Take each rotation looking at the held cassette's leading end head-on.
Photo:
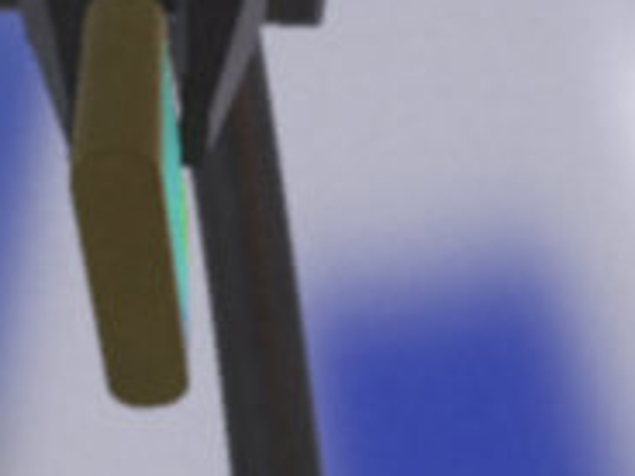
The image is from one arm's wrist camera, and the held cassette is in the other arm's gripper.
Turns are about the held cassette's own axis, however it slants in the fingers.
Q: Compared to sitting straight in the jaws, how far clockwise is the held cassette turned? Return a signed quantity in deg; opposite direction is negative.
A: -10
